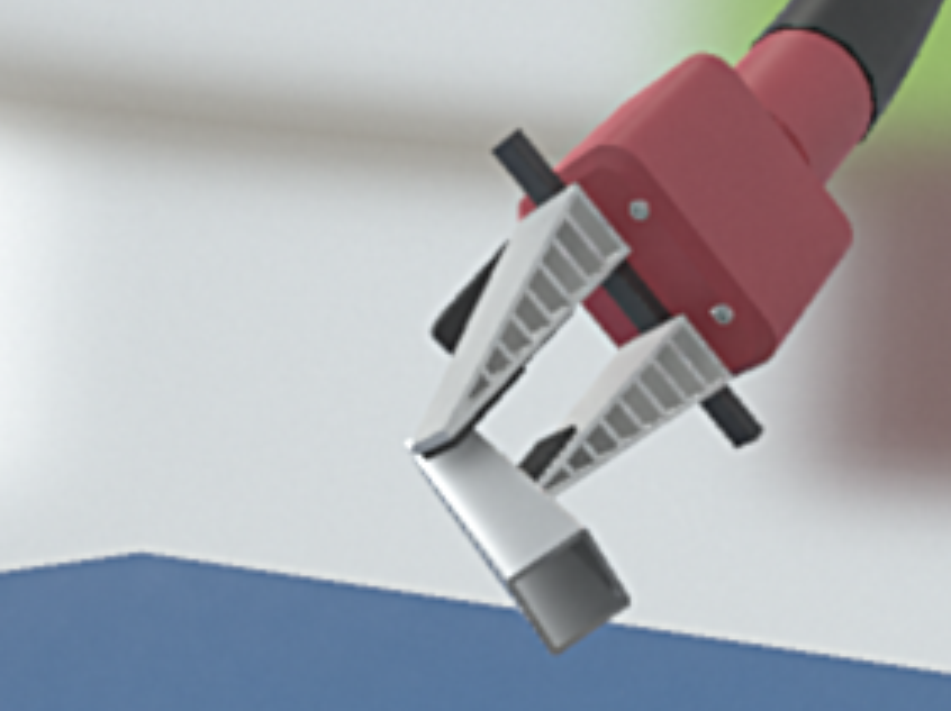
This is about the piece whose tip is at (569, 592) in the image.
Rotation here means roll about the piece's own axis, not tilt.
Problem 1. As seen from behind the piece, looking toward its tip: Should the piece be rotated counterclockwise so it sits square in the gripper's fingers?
no
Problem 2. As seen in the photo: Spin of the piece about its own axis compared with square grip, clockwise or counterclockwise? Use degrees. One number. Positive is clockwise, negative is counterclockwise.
+9
